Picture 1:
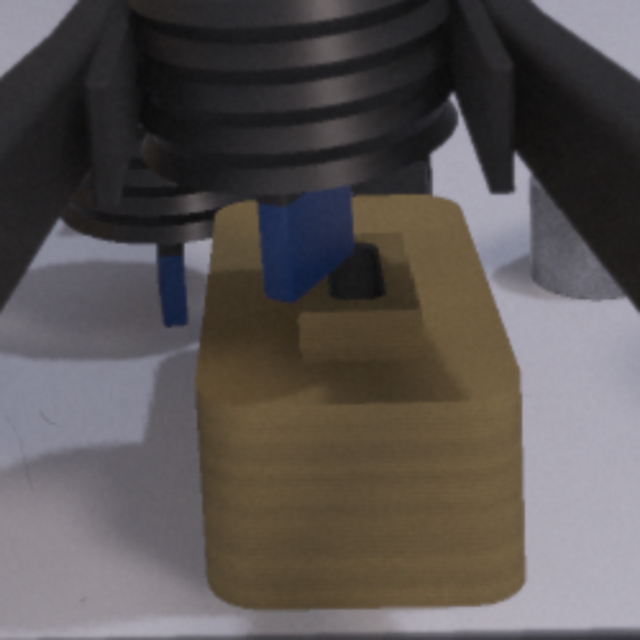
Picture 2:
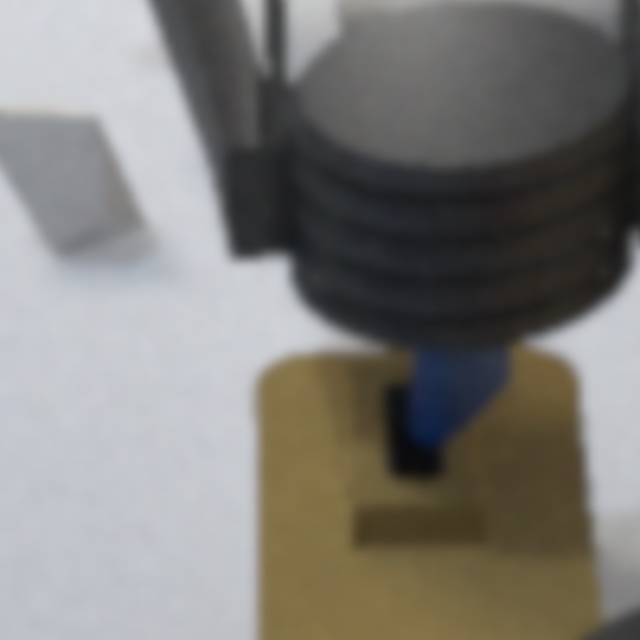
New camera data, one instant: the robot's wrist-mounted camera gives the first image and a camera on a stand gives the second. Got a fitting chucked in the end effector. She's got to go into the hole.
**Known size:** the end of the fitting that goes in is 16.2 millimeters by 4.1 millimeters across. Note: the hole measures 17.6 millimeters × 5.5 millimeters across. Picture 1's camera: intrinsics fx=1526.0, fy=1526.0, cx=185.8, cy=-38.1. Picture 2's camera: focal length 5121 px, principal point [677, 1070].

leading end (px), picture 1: [311, 273]
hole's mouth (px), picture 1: [354, 269]
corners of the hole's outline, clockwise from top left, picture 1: [329, 245], [372, 243], [382, 297], [334, 298]
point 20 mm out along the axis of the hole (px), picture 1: [347, 107]
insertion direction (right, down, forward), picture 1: [0.06, 0.98, 0.16]
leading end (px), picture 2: [462, 410]
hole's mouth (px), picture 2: [413, 430]
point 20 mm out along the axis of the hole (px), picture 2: [410, 269]
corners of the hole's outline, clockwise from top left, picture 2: [385, 383], [436, 382], [442, 478], [390, 479]
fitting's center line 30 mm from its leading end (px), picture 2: [464, 155]
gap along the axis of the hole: 1 mm
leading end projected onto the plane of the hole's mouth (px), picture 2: [462, 415]
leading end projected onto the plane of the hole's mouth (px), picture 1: [311, 279]

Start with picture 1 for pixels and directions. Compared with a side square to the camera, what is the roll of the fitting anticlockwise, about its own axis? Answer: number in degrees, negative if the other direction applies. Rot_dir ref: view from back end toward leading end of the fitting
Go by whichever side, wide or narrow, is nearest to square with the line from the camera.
-30

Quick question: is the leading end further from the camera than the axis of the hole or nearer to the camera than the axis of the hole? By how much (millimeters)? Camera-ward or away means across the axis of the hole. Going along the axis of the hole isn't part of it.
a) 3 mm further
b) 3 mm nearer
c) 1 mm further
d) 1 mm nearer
b

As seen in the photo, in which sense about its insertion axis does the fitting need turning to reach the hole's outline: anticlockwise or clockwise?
anticlockwise

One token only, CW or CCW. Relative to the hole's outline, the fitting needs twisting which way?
CCW

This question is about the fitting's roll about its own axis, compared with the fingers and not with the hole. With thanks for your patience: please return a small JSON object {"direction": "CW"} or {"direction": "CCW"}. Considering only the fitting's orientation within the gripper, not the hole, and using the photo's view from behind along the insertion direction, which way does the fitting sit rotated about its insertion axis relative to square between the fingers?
{"direction": "CW"}

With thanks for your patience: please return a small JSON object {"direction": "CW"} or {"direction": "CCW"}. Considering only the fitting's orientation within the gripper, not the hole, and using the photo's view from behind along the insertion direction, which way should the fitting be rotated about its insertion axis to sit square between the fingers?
{"direction": "CCW"}

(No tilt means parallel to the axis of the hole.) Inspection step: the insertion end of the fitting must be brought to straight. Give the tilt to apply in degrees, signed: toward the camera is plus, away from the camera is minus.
4°

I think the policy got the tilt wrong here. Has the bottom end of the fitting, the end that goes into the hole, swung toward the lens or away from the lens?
away
